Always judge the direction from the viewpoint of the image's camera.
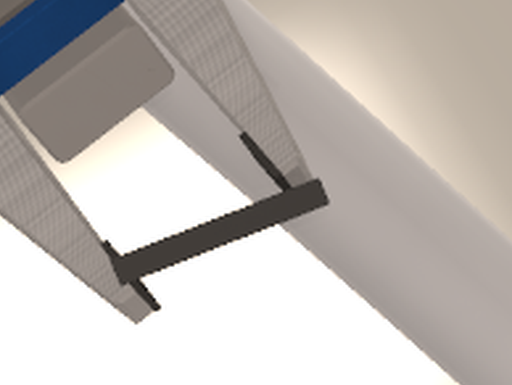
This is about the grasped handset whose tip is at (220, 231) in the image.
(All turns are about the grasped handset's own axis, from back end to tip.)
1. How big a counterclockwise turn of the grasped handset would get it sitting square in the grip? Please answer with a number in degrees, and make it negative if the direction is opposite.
+17
